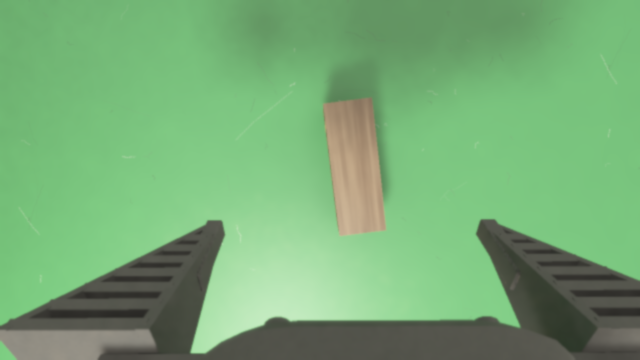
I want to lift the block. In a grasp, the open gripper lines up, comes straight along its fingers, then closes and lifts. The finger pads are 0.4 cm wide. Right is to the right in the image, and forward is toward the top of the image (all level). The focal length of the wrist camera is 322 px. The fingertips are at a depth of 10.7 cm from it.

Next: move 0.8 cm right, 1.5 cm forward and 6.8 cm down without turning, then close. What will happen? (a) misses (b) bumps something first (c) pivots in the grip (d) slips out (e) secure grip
e

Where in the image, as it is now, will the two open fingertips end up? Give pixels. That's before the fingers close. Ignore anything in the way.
(275, 168) and (432, 167)

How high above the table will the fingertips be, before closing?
1.3 cm
